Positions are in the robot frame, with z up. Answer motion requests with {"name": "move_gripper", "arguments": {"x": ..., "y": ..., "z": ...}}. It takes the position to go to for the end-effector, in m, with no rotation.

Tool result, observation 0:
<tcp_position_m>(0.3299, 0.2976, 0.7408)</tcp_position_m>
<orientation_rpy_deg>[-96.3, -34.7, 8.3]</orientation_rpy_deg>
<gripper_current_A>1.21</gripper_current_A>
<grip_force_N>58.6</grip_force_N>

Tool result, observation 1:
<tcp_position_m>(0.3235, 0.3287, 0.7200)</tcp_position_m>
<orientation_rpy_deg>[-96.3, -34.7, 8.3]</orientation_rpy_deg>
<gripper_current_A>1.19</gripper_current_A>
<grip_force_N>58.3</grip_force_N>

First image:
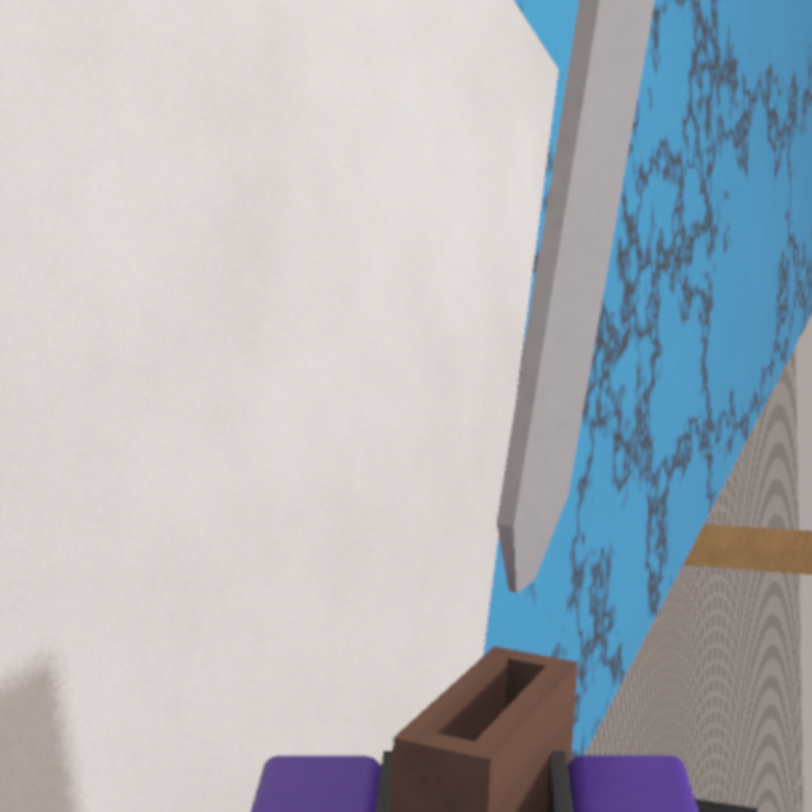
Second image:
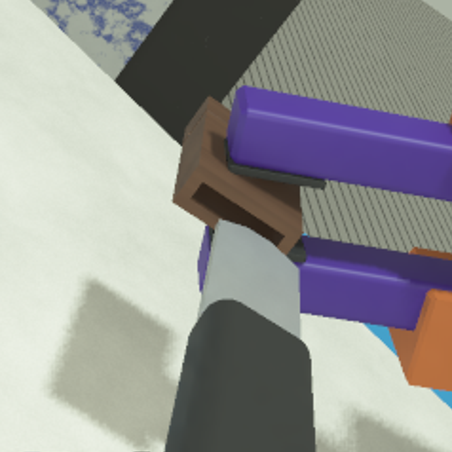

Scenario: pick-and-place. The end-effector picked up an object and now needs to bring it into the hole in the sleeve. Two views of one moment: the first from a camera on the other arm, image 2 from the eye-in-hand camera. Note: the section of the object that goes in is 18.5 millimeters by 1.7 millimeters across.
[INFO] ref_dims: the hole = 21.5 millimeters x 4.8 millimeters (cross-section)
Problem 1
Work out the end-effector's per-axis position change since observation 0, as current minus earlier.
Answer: (-0.0064, 0.0311, -0.0208)
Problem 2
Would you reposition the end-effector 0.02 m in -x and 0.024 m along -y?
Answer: {"name": "move_gripper", "arguments": {"x": 0.3035, "y": 0.3047, "z": 0.7200}}
